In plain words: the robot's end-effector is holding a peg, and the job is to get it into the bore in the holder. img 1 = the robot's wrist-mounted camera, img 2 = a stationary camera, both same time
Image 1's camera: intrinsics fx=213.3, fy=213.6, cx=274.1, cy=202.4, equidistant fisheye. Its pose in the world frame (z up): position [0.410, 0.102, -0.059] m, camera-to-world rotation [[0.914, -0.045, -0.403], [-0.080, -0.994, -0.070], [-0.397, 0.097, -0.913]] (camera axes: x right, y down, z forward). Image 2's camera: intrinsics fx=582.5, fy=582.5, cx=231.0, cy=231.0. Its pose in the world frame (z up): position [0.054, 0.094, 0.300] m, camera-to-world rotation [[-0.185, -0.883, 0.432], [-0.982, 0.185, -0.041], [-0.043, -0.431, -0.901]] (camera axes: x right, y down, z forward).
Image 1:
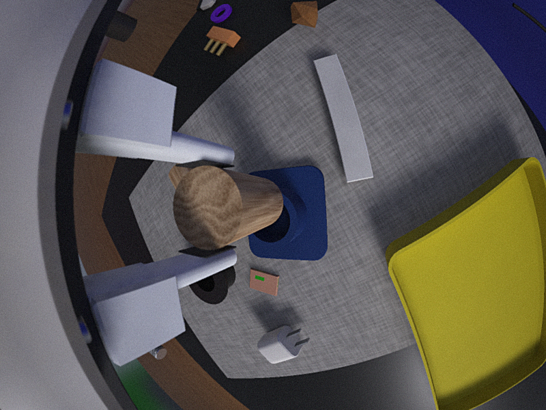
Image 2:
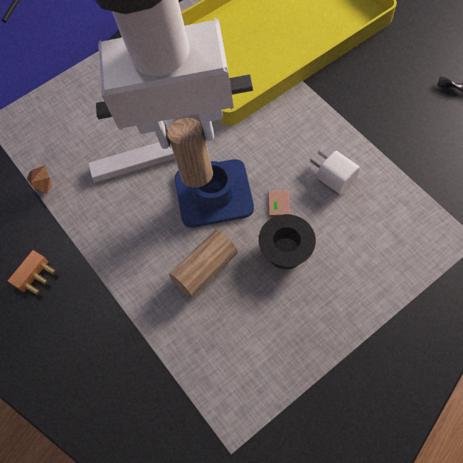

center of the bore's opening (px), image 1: x=268, y=220
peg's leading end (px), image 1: x=259, y=202
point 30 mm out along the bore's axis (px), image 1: x=245, y=229
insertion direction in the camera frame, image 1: [0.40, -0.10, 0.91]
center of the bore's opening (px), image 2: x=211, y=179
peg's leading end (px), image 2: x=196, y=174
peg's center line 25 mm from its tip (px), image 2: x=192, y=157
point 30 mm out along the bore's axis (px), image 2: x=209, y=162
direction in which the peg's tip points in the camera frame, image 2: [0.12, 0.55, 0.83]
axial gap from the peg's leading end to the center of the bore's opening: 12 mm
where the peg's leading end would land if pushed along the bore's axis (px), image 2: x=198, y=181
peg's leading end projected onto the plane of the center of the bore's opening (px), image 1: x=267, y=200
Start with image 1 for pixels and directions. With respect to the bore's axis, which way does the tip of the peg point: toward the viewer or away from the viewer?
away
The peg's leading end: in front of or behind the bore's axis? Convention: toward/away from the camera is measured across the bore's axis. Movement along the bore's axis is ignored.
in front
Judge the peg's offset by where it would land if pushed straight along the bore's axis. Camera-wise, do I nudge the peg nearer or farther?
farther
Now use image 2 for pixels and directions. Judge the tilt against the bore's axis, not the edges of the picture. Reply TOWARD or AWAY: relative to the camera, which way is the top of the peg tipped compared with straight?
AWAY
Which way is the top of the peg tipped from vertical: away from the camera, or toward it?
away
